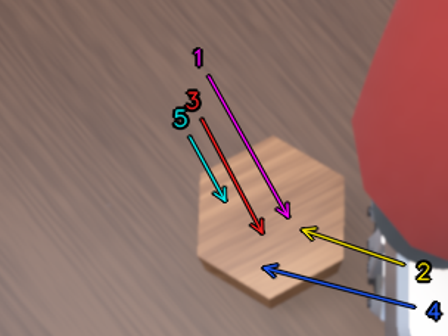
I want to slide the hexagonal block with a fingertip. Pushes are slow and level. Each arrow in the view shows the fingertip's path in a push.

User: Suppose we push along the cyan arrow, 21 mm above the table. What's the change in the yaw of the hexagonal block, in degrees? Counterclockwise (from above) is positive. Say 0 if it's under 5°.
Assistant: 21

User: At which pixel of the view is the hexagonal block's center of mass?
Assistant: (271, 225)

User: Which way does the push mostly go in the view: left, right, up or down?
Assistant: down

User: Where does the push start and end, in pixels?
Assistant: From (189, 136) to (225, 200)
